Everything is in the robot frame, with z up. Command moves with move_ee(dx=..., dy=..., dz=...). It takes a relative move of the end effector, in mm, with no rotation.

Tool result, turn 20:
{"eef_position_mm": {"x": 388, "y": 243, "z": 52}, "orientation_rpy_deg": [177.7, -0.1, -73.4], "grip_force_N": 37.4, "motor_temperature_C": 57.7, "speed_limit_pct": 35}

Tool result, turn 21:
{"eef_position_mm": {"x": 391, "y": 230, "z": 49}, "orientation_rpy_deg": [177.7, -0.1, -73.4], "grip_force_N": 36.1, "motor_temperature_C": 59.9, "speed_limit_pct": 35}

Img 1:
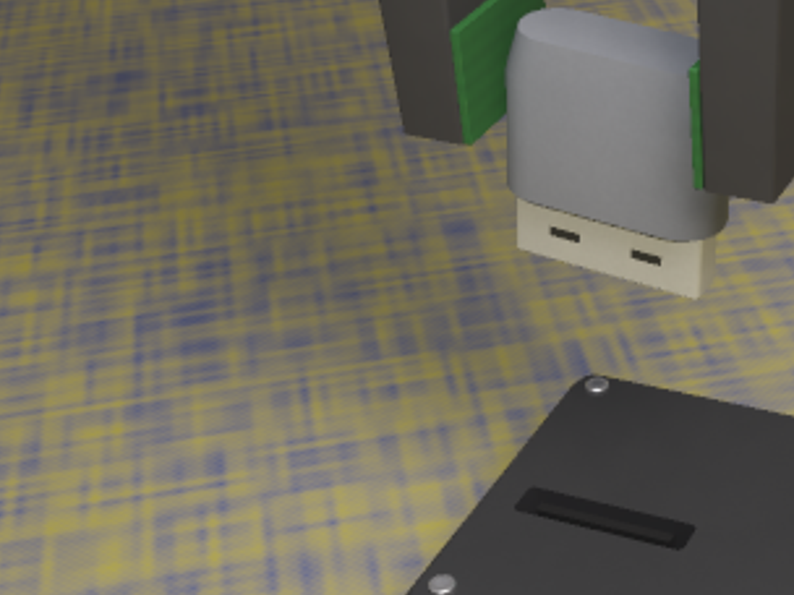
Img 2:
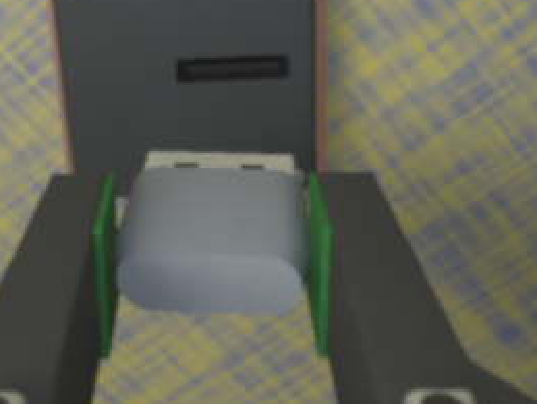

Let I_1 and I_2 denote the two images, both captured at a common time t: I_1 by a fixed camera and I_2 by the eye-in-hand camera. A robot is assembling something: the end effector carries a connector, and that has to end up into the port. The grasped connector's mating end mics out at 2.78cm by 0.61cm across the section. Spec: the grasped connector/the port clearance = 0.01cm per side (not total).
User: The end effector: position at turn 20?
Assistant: {"x": 388, "y": 243, "z": 52}
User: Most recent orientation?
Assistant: [177.7, -0.1, -73.4]
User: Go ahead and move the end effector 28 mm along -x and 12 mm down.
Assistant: move_ee(dx=-28, dy=0, dz=-12)
